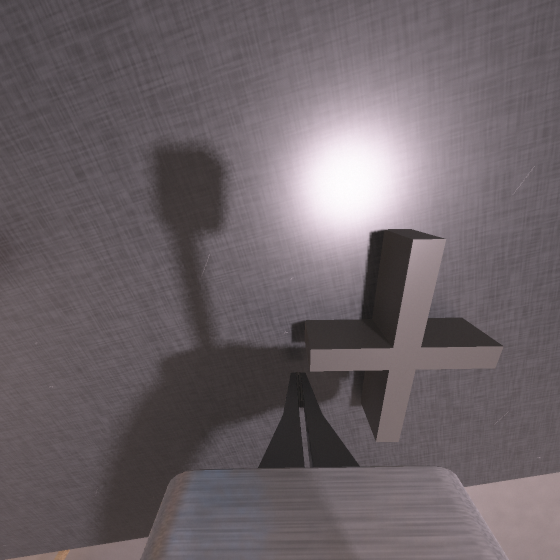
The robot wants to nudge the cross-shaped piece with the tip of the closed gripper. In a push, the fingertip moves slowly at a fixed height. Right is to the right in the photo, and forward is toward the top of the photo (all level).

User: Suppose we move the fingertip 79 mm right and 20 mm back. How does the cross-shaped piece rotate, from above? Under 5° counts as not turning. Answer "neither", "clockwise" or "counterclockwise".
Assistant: counterclockwise

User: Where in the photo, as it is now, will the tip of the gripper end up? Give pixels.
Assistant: (405, 396)

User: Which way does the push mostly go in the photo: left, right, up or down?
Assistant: right

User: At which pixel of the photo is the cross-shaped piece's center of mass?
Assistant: (392, 342)

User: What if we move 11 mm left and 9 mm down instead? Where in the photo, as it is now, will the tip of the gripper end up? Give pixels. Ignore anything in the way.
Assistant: (282, 366)

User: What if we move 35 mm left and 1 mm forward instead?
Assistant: (247, 374)

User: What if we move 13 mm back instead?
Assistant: (297, 389)

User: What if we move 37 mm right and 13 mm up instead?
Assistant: (357, 390)
